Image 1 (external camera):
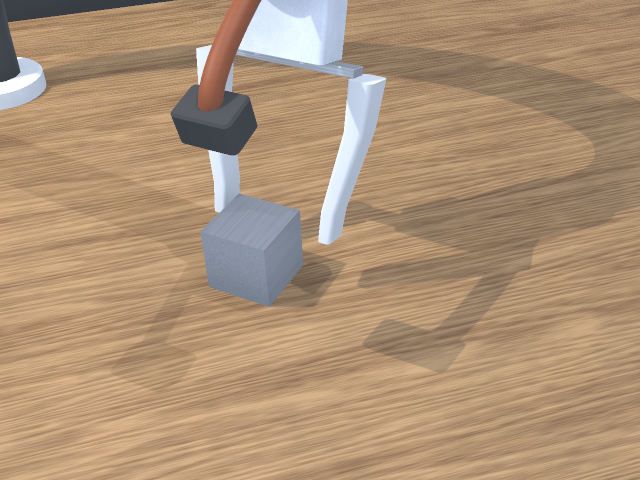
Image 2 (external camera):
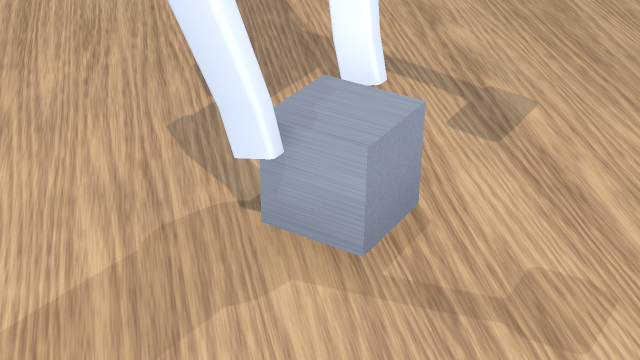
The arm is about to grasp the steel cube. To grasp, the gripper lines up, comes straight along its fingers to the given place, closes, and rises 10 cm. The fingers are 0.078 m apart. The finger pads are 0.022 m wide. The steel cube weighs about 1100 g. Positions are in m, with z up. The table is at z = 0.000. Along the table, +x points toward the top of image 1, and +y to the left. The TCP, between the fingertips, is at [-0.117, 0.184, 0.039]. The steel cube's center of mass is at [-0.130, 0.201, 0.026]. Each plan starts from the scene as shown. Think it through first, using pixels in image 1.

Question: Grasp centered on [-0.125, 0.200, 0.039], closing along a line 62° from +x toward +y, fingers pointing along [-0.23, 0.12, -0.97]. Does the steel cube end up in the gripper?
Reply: Open fingertips: [209, 216] and [301, 244]
Their height above the table: 0.039 m
Way in: clear.
The fingers overlap it by 0.016 m from their tips.
Width at the pads: 0.051 m
Once gripped, the pads press on it head-on.
Weight: about 1100 g
Center of mass: [253, 249]
The pads can hold that.
Answer: Yes

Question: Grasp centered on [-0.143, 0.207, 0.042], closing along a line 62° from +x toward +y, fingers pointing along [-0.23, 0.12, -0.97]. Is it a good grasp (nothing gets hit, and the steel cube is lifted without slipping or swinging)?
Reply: Open fingertips: [195, 228] and [289, 257]
Their height above the table: 0.042 m
Way in: clear.
The fingers overlap it by 0.013 m from their tips.
Width at the pads: 0.051 m
Once gripped, the pads press on it head-on.
Weight: about 1100 g
Center of mass: [253, 249]
The pads can hold that.
Answer: Yes.

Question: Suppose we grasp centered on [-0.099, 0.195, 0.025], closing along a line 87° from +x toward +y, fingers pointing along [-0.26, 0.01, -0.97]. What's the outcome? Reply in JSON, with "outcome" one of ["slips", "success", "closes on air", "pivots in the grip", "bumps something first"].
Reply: Open fingertips: [213, 224] and [315, 224]
Their height above the table: 0.025 m
Way in: clear.
The fingers overlap it by 0.026 m from their tips.
They meet a corner or a slope.
That's too steep for friction to hold.
Answer: {"outcome": "slips"}

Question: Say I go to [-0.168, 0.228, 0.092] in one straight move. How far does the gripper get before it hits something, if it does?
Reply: Path of the gripper's tip: [276, 222] to [198, 206]
Height above the table: 0.039 m to 0.092 m
Nothing is in the way.
Answer: All the way

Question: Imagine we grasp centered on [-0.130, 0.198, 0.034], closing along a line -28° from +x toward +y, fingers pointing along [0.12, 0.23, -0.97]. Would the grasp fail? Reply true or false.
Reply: Open fingertips: [227, 271] and [284, 211]
Their height above the table: 0.034 m
Way in: clear.
The fingers overlap it by 0.021 m from their tips.
Width at the pads: 0.051 m
Once gripped, the pads press on it head-on.
Weight: about 1100 g
Center of mass: [253, 249]
The pads can hold that.
Answer: false

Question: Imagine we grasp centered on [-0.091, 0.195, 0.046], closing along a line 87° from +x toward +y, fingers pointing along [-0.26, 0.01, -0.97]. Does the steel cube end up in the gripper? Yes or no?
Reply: Open fingertips: [211, 196] and [314, 196]
Their height above the table: 0.046 m
Way in: clear.
The fingers overlap it by 0.004 m from their tips.
They meet a corner or a slope.
That's too steep for friction to hold.
Answer: No

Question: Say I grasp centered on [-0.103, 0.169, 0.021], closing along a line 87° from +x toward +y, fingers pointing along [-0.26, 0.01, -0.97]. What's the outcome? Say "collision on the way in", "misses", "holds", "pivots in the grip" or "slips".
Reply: Open fingertips: [247, 231] and [349, 231]
Their height above the table: 0.021 m
Way in: a finger hits the steel cube at [239, 193].
Answer: collision on the way in
